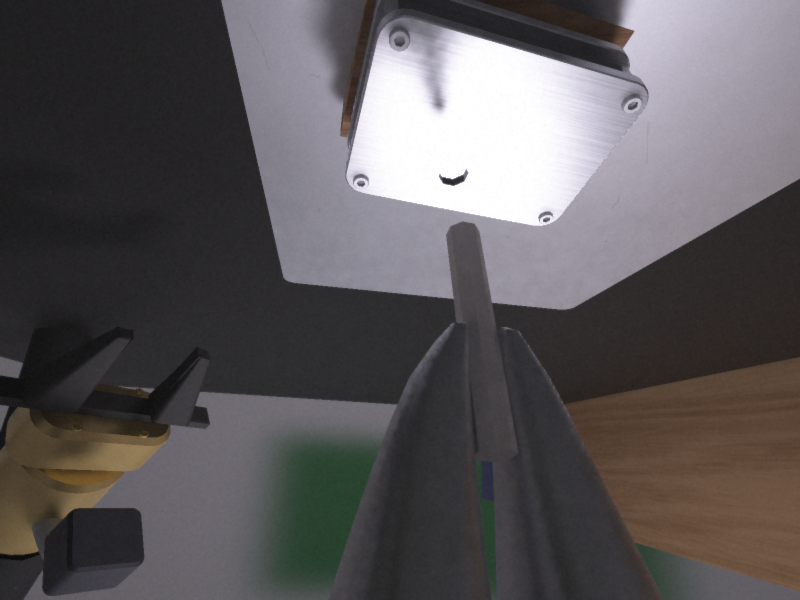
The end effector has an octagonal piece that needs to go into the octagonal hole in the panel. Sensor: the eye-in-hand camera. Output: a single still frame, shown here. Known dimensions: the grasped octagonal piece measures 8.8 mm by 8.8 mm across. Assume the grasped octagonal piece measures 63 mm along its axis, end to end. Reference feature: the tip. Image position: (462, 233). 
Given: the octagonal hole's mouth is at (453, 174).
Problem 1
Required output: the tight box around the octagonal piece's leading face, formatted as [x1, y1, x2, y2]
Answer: [446, 221, 478, 243]

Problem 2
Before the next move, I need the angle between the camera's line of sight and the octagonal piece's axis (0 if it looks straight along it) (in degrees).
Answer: 47.6°

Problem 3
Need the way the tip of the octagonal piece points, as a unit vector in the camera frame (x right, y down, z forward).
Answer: [-0.03, -0.82, 0.57]

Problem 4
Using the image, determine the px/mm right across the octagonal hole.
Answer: 3.1

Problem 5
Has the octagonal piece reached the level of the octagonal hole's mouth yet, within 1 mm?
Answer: No

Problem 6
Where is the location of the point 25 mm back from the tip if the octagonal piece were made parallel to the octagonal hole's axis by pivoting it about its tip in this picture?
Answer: (473, 305)

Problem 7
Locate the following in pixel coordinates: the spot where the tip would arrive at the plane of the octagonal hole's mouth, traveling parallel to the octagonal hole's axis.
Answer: (453, 169)

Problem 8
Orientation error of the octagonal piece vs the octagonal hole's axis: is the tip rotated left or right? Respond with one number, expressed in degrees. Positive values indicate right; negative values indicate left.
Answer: -0.1

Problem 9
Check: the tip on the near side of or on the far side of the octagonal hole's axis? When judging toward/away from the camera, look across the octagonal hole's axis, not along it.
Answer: Near side

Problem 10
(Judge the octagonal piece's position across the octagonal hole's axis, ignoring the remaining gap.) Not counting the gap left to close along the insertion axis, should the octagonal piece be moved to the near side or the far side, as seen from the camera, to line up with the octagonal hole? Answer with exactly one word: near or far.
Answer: far
